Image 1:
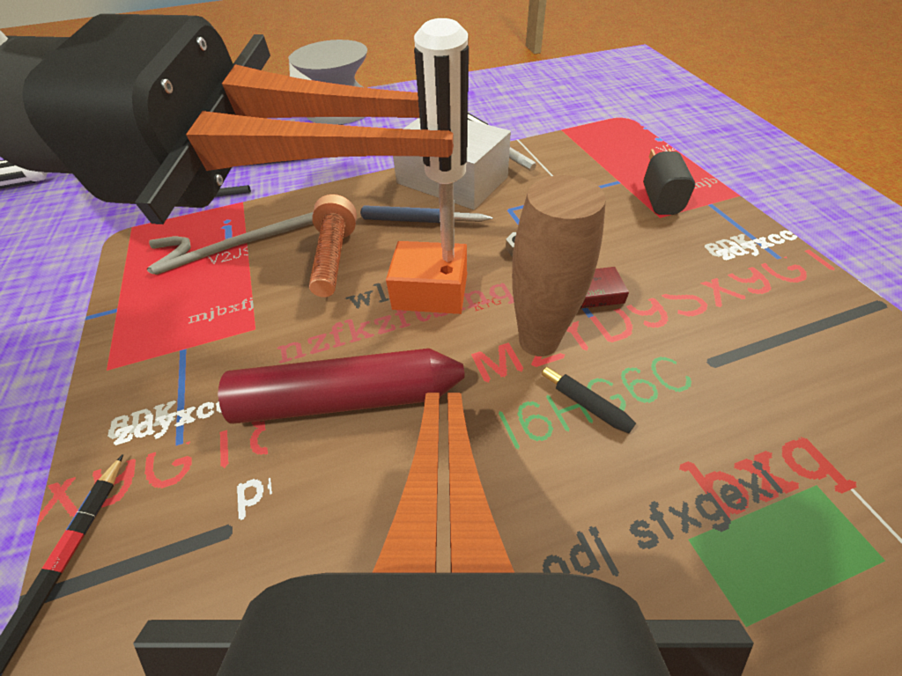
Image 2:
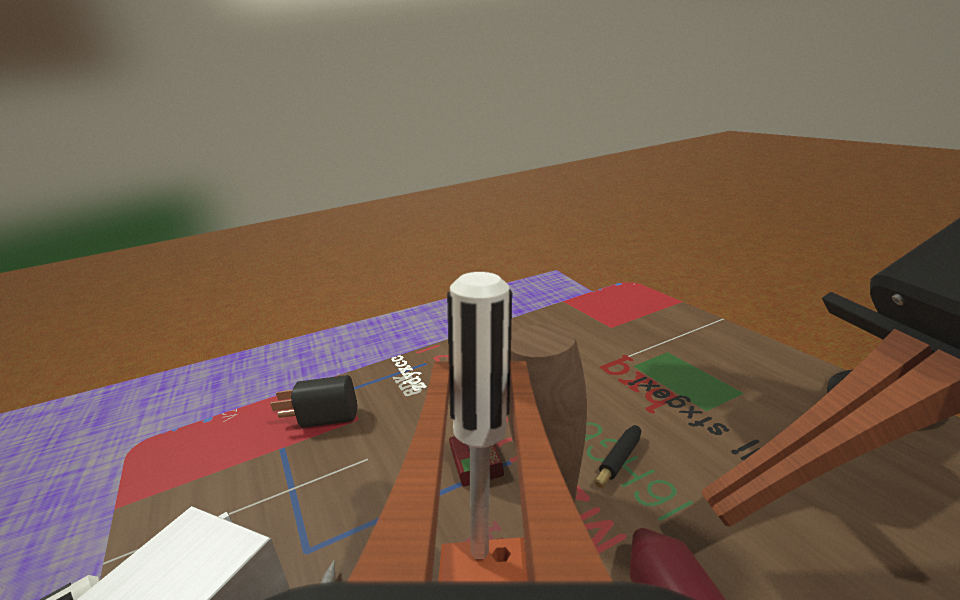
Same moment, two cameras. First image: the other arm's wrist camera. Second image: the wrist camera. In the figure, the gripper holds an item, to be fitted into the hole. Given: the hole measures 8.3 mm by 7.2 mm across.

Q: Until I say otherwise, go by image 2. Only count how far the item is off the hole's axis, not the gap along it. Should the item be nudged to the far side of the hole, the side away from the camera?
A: No
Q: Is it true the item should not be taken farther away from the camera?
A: Yes
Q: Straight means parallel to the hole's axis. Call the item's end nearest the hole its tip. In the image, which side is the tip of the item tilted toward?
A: Left
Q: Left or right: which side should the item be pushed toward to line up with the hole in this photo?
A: right
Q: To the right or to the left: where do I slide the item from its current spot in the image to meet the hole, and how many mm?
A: To the right, 8.8 mm
